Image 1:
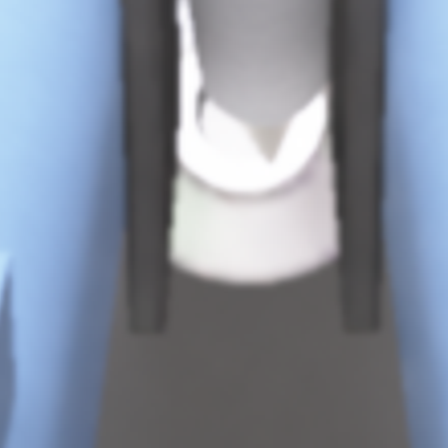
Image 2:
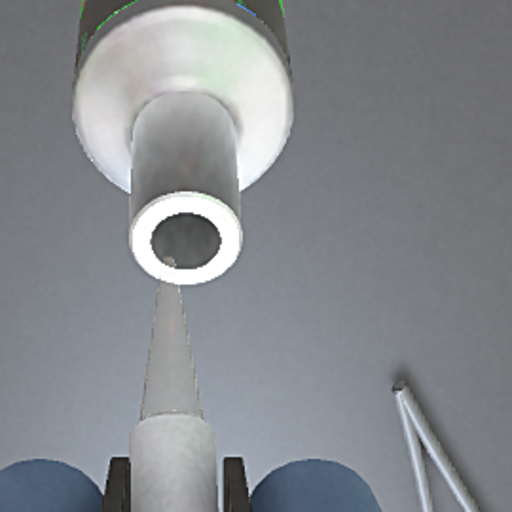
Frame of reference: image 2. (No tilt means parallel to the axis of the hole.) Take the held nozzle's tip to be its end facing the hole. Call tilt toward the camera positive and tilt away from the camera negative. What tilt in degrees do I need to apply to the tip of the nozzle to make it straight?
-15°
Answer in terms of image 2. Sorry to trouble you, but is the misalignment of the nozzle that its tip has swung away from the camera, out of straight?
No
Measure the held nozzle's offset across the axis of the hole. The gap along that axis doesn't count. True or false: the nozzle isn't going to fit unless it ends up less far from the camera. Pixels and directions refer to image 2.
False
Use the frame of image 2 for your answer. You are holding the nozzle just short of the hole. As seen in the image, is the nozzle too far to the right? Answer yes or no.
No
